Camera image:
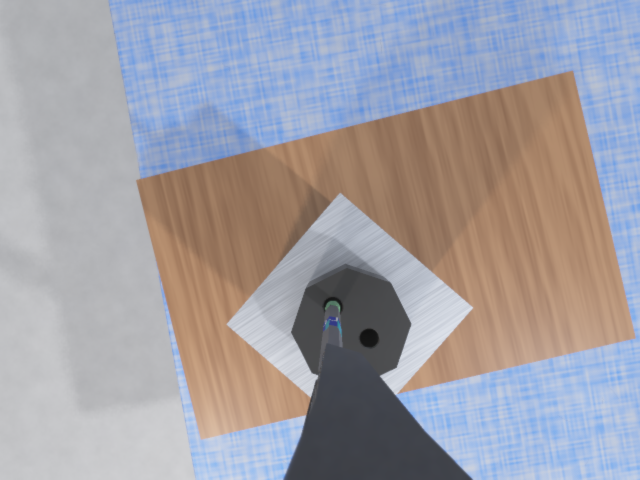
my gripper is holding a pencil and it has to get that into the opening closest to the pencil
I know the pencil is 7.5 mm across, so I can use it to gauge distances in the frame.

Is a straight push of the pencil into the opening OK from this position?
Yes. It's lined up and straight, so slide it straight in.
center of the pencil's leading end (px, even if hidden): [332, 307]
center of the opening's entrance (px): [332, 306]
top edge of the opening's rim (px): [332, 297]
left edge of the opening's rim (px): [323, 306]
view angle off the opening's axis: 11°
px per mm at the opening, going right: 1.9
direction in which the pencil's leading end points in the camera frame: [0.02, -0.02, 1.00]

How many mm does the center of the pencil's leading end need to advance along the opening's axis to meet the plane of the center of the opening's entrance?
Unclear from nearly end-on: probably 0 to 14 mm. A look from the side would help.
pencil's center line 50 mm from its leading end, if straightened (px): [332, 331]
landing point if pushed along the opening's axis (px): [332, 306]
